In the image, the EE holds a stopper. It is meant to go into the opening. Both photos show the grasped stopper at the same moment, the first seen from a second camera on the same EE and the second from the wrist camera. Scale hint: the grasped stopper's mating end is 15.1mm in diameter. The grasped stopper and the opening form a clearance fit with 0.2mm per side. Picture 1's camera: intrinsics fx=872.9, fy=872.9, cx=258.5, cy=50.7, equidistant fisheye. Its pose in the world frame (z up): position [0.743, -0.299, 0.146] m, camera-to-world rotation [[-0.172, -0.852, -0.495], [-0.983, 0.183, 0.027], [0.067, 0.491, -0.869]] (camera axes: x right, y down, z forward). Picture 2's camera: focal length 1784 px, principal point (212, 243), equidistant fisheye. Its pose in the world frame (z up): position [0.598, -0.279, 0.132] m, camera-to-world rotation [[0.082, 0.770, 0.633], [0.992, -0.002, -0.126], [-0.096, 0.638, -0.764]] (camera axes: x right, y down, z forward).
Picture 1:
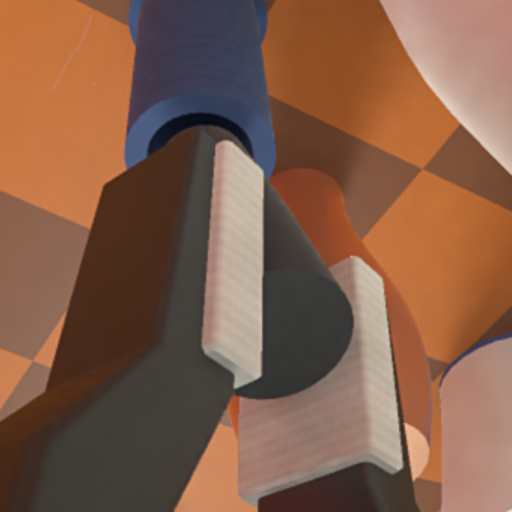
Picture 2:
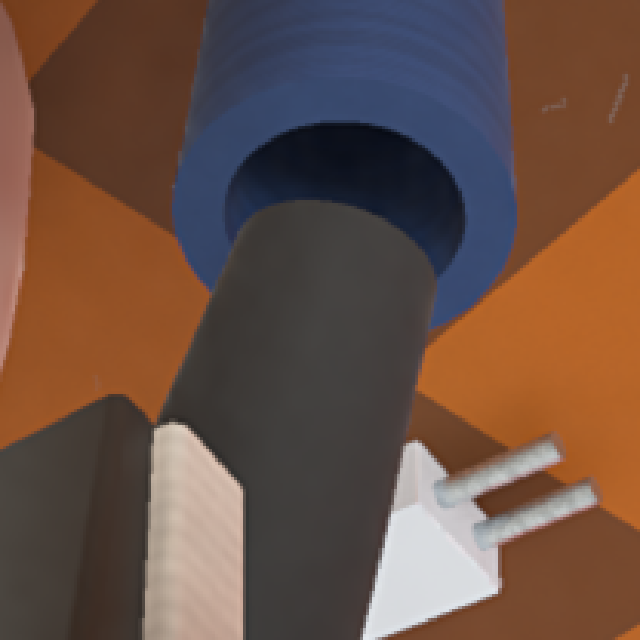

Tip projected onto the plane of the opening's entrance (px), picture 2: (337, 230)
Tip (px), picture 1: (202, 168)
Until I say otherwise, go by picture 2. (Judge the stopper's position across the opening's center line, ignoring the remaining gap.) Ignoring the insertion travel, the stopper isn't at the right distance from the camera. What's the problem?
It's too far from the camera.
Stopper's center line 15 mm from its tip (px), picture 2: (272, 468)
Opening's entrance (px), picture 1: (200, 157)
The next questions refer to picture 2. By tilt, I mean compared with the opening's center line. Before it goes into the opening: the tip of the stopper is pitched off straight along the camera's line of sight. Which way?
Toward the lens
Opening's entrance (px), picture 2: (344, 219)
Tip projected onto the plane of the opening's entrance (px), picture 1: (201, 151)
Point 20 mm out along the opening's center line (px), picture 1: (202, 250)
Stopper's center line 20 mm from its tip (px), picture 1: (231, 235)
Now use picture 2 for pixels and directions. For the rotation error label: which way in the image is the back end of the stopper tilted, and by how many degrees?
Left, 11°
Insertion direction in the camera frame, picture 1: [-0.07, -0.49, 0.87]
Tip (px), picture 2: (335, 270)
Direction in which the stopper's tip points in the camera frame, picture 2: [0.28, -0.75, 0.60]
